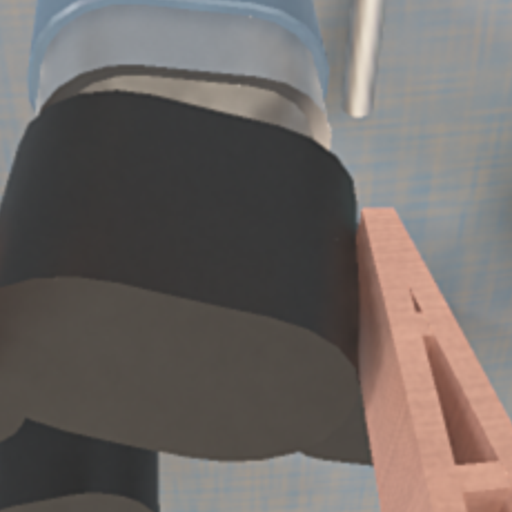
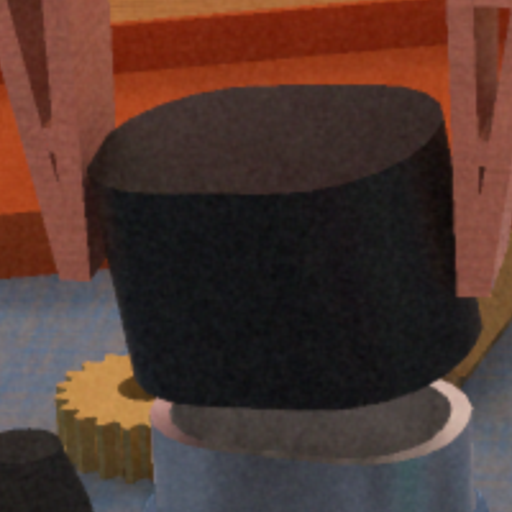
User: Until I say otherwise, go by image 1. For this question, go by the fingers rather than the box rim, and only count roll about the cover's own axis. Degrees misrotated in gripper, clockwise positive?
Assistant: +12°

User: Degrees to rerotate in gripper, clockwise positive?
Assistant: -12°

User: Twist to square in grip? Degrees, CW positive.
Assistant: -12°

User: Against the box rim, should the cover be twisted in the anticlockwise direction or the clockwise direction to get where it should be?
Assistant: anticlockwise

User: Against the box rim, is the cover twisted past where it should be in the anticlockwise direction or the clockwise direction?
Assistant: clockwise

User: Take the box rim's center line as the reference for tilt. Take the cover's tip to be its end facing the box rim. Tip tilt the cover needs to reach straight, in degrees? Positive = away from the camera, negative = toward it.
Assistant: +3°

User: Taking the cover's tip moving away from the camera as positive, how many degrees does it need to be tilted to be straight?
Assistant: 3°

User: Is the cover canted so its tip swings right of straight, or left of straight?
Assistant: Right

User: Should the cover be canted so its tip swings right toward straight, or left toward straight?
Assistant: Left

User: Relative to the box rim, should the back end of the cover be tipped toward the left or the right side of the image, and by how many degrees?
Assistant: Toward the right side, 8 degrees
